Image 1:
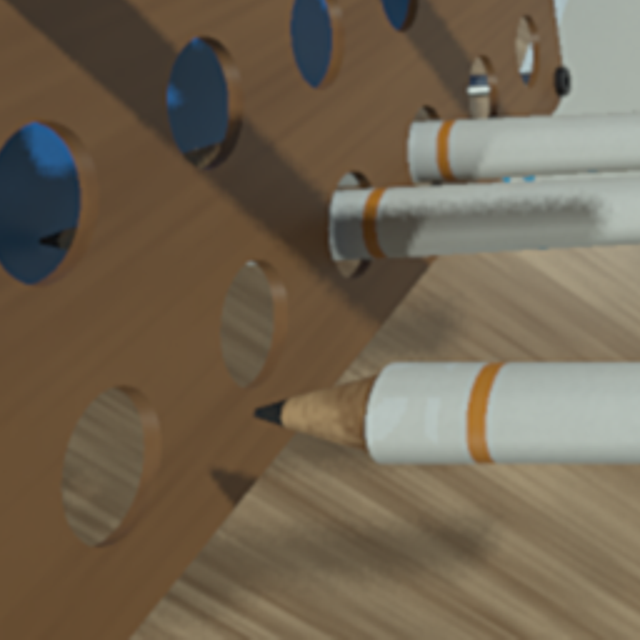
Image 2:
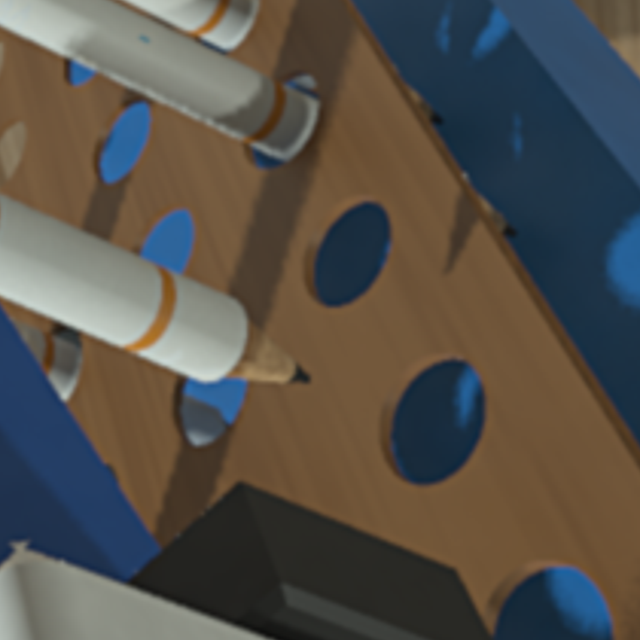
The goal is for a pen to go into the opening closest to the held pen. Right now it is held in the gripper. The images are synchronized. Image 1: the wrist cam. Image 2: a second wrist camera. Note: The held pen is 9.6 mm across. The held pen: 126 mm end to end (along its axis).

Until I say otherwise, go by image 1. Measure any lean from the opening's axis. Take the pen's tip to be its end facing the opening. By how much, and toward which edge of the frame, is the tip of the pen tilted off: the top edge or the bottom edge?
3° toward the top edge

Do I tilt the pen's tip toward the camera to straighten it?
Yes.

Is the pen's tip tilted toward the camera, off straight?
No.

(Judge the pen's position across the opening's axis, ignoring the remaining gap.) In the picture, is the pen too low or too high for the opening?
It's too high in the picture.

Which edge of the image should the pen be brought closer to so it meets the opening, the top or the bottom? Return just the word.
bottom

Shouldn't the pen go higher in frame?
No
